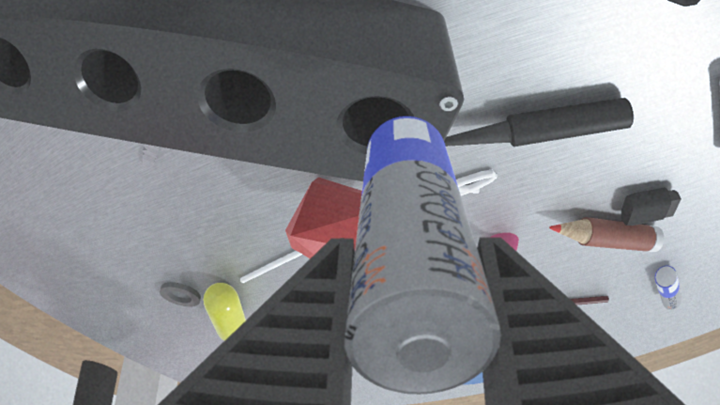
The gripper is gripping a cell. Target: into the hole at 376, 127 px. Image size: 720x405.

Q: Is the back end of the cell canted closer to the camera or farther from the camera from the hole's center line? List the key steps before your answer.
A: If it were straight, the cell would be seen about 46° from end-on
It's seen about 22° from end-on
Its back end leans 46 - 22 = 24° closer to the camera, so its leading end points farther from the camera
=> Closer

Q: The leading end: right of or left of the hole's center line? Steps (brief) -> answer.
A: Leading end at (406, 153), hole at (376, 127)
Gap along the axis ≈ 26.5 mm
Pushed straight in, it lands at (402, 92)
Its miss has a component of 27.1 px right
Scale that way ≈ 3.13 px/mm
Offset = 27.1 / 3.13 = 8.7 mm
=> Right

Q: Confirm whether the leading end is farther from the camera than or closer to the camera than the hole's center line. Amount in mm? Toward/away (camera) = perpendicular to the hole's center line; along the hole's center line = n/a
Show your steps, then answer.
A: Leading end at (406, 153), hole at (376, 127)
Gap along the axis ≈ 26.5 mm
Pushed straight in, it lands at (402, 92)
Its miss has a component of 34.0 px closer to the camera
Scale that way ≈ 2.38 px/mm
Offset = 34.0 / 2.38 = 14.3 mm
=> 14.3 mm closer

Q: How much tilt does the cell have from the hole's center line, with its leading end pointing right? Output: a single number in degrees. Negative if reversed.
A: 1

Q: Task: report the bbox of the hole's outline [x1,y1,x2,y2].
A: [342, 101, 410, 151]

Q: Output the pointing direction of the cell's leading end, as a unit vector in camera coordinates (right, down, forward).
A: [0.00, -0.40, 0.92]

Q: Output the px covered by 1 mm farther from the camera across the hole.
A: 2.2

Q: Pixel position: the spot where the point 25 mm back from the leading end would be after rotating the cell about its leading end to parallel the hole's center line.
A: (411, 231)

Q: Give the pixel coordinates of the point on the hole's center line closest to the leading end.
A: (376, 189)
